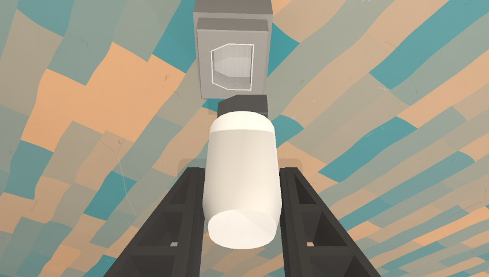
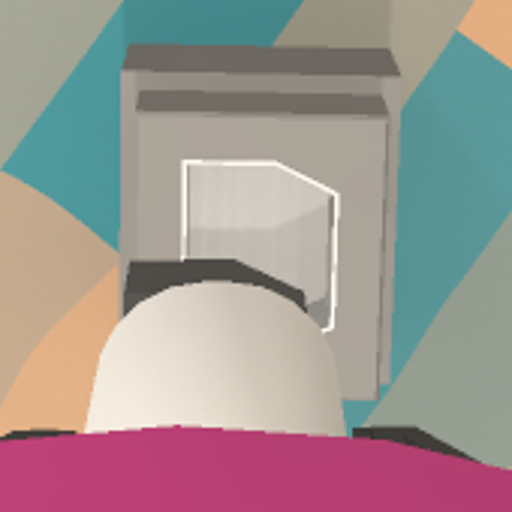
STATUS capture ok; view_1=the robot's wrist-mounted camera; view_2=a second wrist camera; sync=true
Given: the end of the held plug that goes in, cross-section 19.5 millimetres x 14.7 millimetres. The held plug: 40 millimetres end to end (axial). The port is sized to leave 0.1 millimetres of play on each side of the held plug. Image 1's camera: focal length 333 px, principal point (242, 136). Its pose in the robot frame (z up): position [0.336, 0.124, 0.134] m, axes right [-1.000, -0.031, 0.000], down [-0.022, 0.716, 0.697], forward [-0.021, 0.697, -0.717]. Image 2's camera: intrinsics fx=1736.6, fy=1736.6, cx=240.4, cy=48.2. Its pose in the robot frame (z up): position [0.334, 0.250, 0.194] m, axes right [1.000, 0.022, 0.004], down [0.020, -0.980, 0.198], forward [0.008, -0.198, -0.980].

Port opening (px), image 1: (232, 68)
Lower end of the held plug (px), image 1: (242, 118)
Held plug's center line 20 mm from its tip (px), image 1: (242, 166)
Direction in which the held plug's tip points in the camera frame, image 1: [0.00, -0.70, 0.72]
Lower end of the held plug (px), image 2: (218, 368)
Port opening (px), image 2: (259, 259)
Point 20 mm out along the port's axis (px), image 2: (262, 329)
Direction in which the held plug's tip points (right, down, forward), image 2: [0.00, -0.20, 0.98]
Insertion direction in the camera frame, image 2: [0.00, -0.20, 0.98]
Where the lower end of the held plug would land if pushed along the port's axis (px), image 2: (220, 259)
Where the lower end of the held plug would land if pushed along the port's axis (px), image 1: (242, 68)
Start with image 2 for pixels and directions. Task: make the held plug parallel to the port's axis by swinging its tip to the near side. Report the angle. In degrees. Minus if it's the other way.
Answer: 0
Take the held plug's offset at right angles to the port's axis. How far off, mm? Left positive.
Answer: 4 mm
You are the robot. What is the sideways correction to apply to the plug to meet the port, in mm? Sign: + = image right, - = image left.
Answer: +4 mm
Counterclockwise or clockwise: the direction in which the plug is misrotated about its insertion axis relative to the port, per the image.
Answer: counterclockwise
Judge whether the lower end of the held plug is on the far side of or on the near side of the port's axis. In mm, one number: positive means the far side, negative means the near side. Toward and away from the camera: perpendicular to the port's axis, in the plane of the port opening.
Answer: 0
